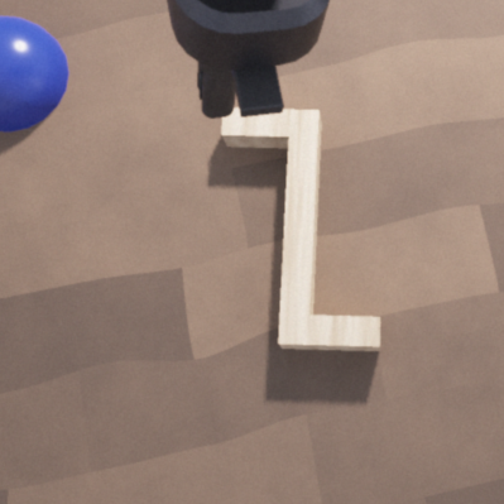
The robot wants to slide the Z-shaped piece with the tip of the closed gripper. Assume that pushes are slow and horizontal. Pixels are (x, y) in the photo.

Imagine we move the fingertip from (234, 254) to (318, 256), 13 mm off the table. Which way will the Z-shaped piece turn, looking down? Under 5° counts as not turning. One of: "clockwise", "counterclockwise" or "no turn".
counterclockwise
